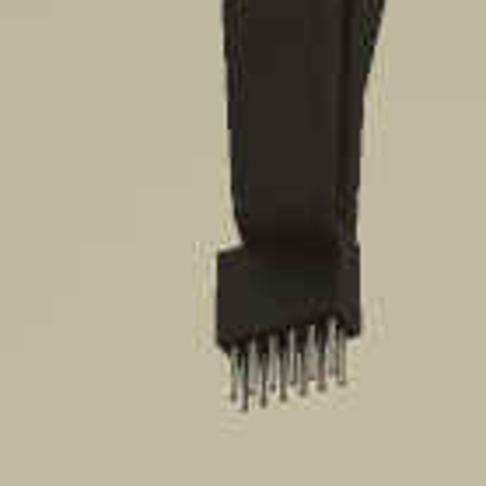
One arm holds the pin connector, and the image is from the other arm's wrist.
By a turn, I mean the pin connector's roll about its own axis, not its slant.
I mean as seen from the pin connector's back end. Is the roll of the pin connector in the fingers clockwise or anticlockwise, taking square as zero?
clockwise
